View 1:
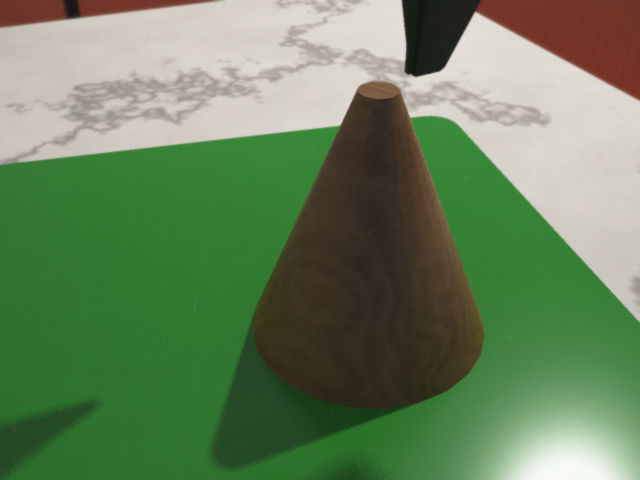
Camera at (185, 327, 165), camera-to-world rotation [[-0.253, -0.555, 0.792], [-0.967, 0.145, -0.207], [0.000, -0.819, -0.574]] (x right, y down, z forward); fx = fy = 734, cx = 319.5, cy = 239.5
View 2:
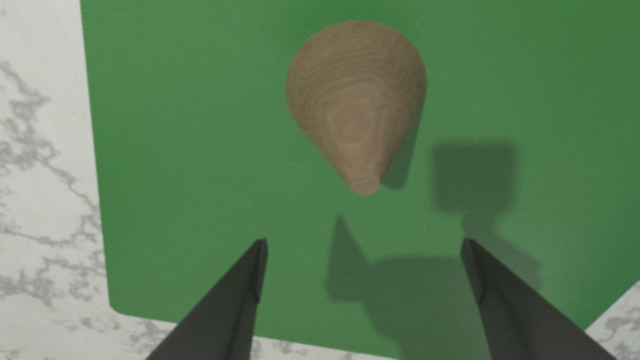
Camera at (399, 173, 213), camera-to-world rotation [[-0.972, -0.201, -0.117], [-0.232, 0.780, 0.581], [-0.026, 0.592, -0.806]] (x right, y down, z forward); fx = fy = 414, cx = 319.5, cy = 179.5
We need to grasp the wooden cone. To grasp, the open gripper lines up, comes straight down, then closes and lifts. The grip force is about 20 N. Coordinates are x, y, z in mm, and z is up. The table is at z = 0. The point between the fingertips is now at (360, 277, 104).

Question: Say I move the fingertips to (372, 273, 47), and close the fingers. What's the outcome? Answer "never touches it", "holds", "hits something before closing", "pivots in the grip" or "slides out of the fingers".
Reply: holds
